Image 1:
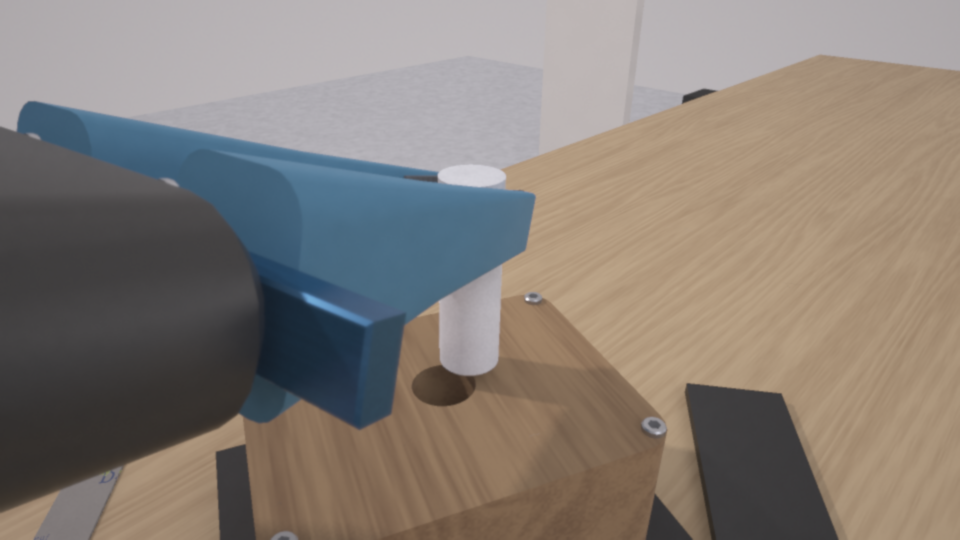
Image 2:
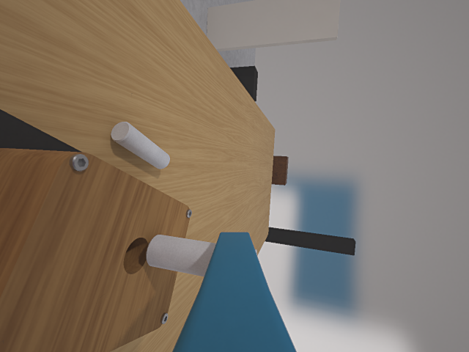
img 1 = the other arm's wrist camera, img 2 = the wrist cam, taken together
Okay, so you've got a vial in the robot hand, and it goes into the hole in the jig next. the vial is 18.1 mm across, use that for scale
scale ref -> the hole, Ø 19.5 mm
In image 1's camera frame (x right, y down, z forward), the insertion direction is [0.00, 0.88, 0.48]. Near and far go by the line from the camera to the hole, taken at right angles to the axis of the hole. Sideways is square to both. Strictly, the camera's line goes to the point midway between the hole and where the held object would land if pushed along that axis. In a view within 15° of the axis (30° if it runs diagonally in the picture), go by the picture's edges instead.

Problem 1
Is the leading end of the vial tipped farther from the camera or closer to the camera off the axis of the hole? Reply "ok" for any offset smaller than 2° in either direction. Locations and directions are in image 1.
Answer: ok
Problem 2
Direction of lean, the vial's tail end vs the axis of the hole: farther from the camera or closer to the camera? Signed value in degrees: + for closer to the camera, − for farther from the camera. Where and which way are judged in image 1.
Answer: -1
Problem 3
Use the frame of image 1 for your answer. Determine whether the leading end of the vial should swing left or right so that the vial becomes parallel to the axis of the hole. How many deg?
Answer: Right, 1°
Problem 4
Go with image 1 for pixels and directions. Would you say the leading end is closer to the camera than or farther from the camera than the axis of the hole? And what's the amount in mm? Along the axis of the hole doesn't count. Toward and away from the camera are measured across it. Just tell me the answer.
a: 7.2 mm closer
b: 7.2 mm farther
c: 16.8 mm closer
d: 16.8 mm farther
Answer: b
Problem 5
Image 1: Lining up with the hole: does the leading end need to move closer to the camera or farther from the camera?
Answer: Closer
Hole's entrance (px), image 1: (443, 384)
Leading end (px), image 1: (469, 359)
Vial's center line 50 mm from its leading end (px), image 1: (471, 209)
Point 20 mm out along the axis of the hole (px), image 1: (442, 330)
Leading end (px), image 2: (154, 249)
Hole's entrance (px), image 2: (137, 255)
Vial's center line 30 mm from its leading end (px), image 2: (201, 258)
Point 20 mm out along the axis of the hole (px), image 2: (168, 262)
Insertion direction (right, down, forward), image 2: [-0.96, -0.07, 0.29]
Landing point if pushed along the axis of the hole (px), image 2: (149, 248)
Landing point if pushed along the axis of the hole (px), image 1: (469, 369)
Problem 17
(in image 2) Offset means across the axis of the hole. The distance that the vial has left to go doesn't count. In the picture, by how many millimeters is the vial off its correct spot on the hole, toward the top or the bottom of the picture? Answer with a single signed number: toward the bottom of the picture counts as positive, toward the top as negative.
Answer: -4.7 mm
